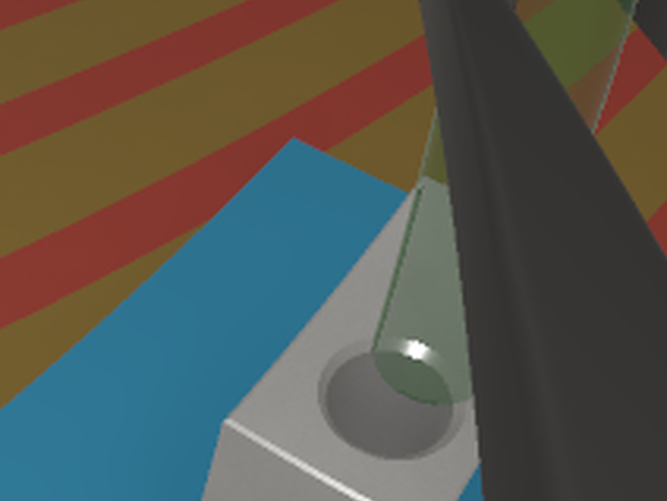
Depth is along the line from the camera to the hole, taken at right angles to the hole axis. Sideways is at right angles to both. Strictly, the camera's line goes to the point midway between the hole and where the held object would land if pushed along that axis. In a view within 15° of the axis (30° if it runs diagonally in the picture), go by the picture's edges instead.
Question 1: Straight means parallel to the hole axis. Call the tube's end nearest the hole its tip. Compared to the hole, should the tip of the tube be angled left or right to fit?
Left.
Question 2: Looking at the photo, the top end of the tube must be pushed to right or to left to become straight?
right
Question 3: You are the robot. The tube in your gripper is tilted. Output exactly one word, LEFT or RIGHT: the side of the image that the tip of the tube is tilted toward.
RIGHT
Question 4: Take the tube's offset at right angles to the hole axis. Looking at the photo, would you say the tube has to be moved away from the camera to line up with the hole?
No
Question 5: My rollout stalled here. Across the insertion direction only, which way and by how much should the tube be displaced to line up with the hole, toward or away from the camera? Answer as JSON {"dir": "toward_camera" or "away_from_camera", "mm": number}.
{"dir": "toward_camera", "mm": 4}
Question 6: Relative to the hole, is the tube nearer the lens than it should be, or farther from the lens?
Farther
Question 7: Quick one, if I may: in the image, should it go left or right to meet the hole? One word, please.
left
